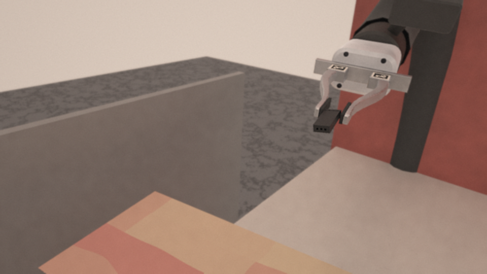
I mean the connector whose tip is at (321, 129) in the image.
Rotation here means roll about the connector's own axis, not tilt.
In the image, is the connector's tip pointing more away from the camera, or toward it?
Toward

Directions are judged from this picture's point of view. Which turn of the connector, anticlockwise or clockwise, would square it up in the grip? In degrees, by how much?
11° clockwise

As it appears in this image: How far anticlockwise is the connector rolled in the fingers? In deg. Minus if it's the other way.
11

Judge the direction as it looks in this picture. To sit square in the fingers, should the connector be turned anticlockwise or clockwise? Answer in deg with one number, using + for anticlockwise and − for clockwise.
-11

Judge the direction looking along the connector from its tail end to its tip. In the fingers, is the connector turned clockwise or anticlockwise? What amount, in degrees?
11° clockwise
